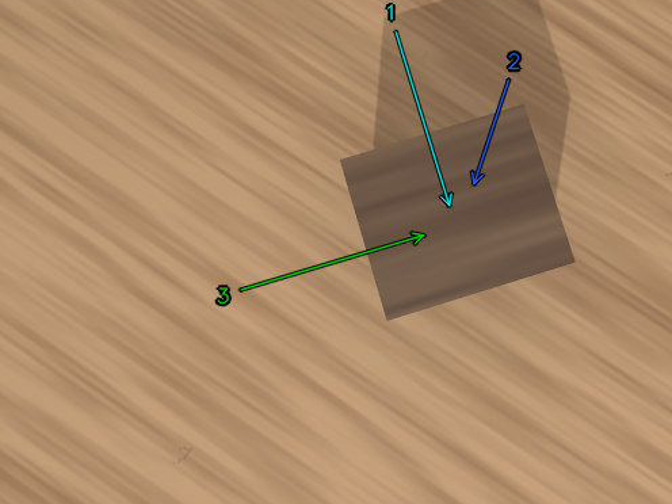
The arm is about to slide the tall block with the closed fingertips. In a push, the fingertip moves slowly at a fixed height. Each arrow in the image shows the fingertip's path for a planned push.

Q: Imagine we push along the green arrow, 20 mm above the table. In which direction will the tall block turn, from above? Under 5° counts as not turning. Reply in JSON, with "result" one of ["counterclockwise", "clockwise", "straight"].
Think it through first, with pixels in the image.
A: The push goes from (240, 289) to (423, 235).
In the image, it goes mostly right.
The center of mass is at (456, 221).
The push's line passes through the center of mass.
Pushing right, through the center of mass, slides it with almost no turn.
Answer: {"result": "straight"}
